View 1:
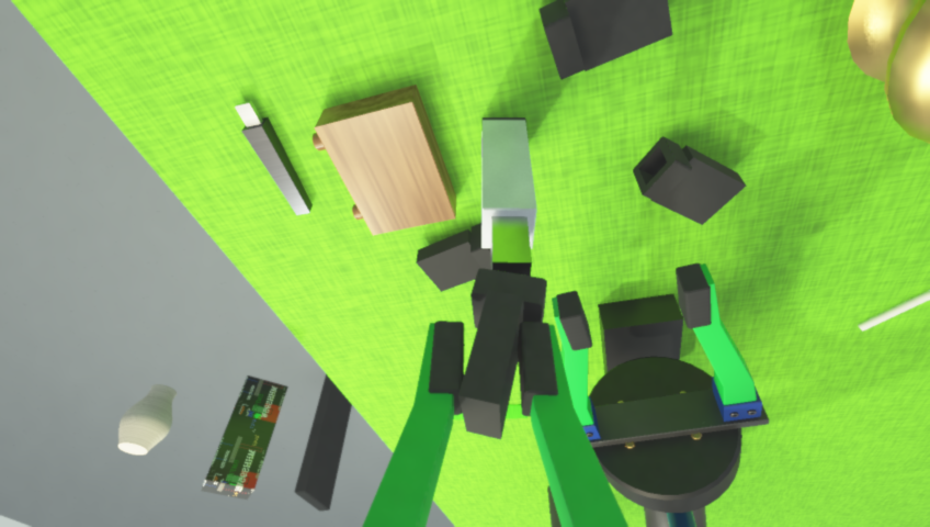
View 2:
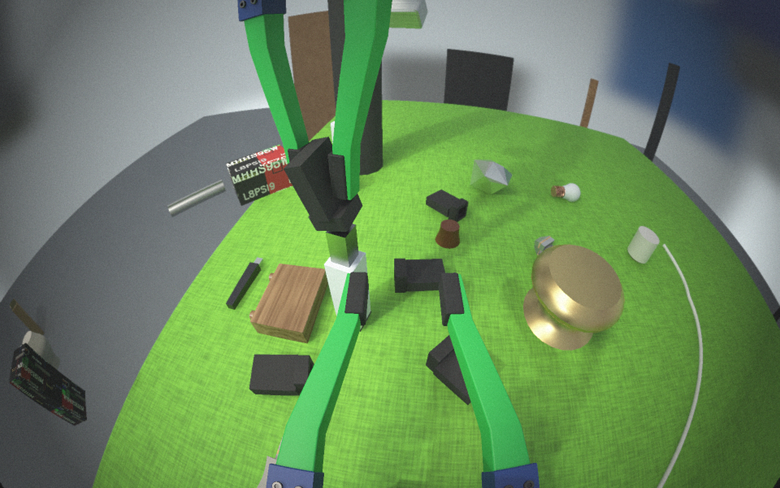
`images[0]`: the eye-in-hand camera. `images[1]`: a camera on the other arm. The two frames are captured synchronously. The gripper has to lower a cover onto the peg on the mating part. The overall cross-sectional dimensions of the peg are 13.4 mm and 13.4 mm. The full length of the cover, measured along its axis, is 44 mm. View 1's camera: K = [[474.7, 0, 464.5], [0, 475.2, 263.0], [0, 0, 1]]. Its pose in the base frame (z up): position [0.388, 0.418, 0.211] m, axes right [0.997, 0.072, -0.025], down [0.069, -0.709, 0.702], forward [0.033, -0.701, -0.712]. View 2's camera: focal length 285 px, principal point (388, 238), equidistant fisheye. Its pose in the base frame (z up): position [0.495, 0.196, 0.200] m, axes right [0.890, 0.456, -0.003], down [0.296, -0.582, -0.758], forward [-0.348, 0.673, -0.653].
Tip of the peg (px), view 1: (511, 275)
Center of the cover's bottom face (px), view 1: (512, 292)
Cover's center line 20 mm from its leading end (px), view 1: (499, 344)
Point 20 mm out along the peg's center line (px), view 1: (514, 320)
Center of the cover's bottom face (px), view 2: (339, 217)
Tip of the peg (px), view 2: (340, 228)
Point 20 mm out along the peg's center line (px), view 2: (337, 200)
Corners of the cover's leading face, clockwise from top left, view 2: (332, 205), (363, 204), (347, 232), (314, 231)
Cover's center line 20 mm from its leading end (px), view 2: (325, 190)
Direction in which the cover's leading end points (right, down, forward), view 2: [0.27, 0.70, 0.66]
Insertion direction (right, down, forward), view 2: [0.00, 0.76, 0.65]
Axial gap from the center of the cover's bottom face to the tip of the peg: 8 mm
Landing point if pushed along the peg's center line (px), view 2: (340, 228)
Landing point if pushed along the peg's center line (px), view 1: (511, 275)
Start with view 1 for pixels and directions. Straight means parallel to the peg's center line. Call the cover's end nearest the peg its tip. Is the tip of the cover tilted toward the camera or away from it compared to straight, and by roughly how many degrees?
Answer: Toward the camera, 7°
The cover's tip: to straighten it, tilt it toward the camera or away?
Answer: Away, by 7°.
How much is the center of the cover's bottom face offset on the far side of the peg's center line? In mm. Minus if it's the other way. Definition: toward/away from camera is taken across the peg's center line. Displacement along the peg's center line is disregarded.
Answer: 0
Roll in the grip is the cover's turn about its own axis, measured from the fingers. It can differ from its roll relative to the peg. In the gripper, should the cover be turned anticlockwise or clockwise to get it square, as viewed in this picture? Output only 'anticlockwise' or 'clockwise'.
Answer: clockwise
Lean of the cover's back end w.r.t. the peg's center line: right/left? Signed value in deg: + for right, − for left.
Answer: -14
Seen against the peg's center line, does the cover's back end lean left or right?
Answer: Left
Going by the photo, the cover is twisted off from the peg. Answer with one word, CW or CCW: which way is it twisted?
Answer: CCW
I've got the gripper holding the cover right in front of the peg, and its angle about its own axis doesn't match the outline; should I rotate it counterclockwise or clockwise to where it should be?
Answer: Rotate it 3° clockwise.
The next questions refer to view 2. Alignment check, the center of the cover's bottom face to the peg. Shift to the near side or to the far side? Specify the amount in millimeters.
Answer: 0 mm
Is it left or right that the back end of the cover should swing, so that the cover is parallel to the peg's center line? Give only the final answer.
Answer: Right
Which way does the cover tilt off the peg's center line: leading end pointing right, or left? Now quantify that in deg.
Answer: 16° right
